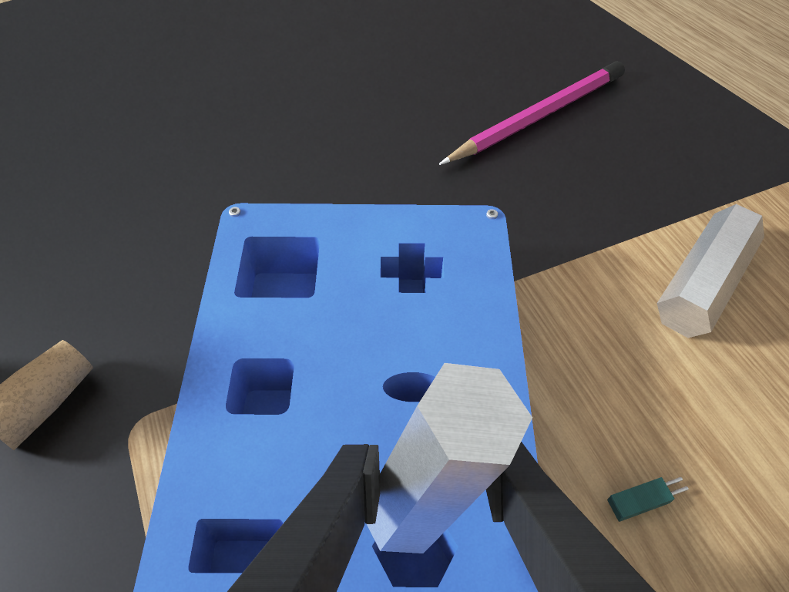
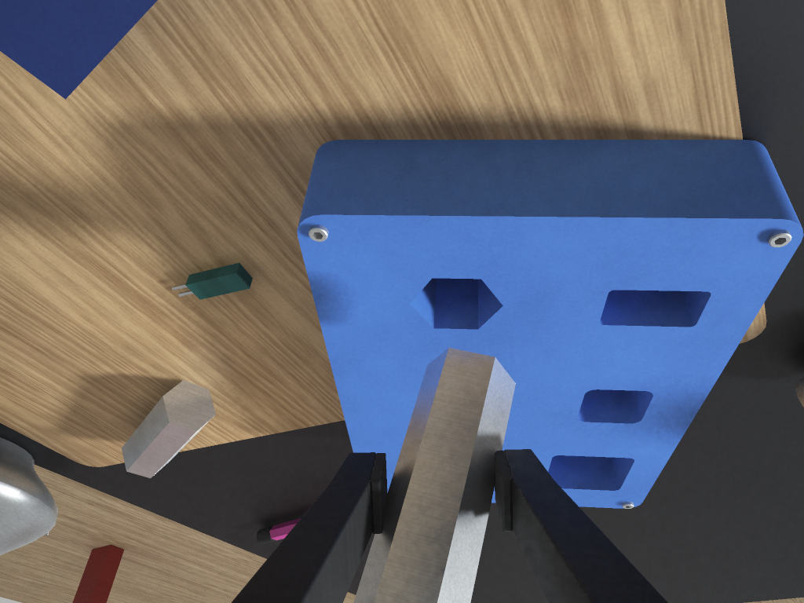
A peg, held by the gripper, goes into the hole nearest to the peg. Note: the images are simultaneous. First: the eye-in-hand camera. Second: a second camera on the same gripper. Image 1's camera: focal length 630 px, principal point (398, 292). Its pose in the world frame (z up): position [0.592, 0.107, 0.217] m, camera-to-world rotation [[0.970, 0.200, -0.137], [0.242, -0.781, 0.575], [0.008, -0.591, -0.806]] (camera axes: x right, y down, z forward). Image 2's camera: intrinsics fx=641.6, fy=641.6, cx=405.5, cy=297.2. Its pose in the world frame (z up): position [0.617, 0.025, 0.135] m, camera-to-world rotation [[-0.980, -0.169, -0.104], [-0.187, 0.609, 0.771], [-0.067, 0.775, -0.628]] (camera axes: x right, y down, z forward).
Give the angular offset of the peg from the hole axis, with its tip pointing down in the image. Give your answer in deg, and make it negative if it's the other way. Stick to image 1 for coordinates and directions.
0
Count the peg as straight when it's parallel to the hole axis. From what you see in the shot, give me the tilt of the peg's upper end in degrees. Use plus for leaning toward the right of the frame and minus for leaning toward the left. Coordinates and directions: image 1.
12°
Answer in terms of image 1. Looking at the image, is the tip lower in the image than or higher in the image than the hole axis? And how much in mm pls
3.5 mm higher
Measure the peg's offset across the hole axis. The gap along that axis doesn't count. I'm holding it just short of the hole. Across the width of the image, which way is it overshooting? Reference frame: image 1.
To the left.
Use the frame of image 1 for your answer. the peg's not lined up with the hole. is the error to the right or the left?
to the left
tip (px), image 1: (401, 513)
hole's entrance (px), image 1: (415, 546)
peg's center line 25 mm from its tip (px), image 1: (425, 480)
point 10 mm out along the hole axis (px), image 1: (416, 536)
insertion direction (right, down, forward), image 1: [-0.01, 0.59, 0.81]
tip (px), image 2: (470, 374)
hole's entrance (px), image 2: (456, 304)
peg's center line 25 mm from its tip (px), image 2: (447, 464)
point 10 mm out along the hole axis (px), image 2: (455, 335)
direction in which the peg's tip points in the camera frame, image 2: [0.27, -0.76, 0.59]
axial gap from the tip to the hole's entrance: 19.4 mm
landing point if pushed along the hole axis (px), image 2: (471, 313)
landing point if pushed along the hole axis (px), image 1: (400, 534)
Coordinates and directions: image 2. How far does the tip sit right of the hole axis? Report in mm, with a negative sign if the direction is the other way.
+4.0
